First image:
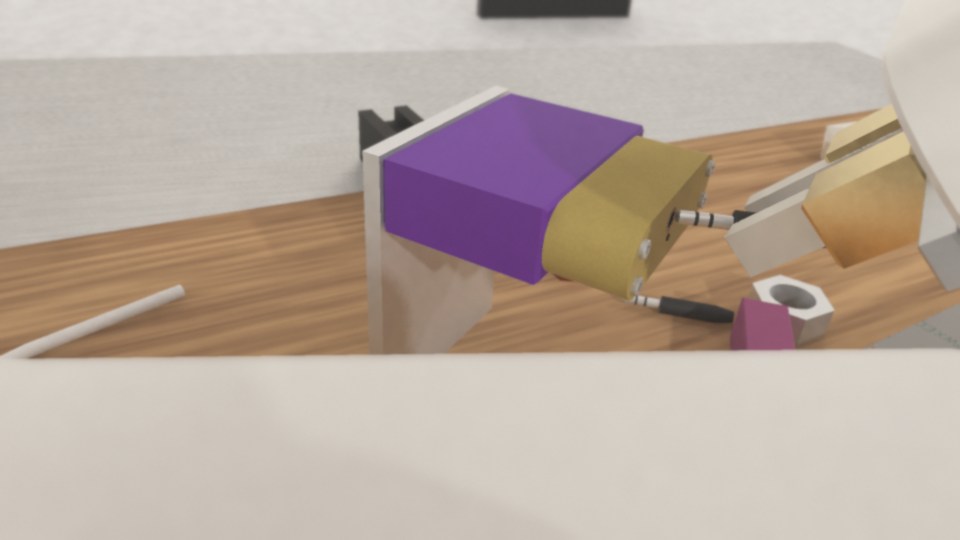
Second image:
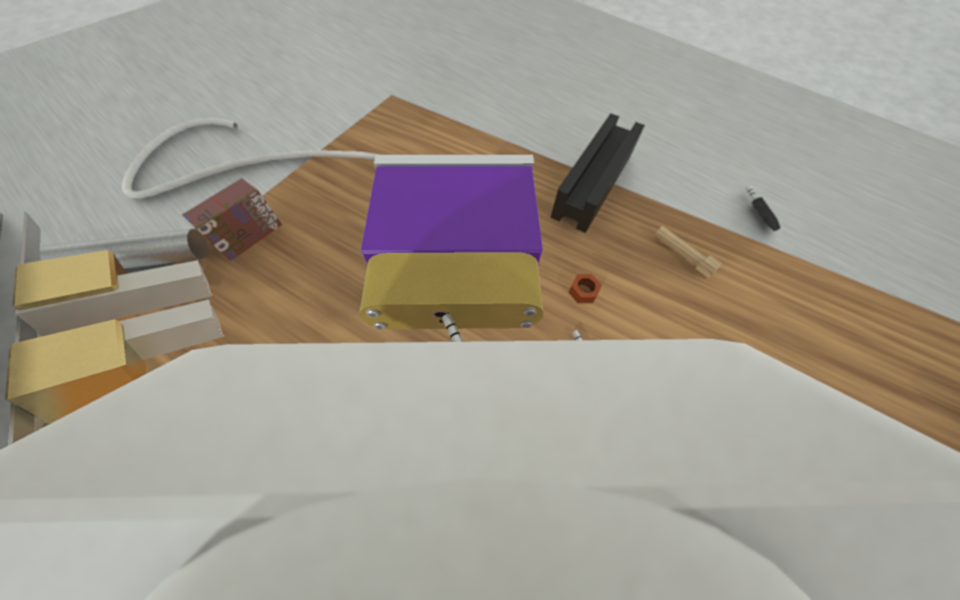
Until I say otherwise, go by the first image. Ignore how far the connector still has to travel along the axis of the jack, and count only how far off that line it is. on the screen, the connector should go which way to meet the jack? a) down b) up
a
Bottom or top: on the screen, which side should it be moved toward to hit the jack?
bottom
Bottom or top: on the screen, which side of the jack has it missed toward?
top
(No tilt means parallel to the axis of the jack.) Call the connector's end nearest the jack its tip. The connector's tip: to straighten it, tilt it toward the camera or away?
Away, by 22°.
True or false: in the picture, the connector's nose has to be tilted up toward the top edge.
True
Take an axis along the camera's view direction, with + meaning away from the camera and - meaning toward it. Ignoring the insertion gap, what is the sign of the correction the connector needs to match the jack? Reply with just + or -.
-
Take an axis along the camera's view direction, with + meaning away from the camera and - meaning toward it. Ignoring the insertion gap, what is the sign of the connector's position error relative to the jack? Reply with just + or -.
+
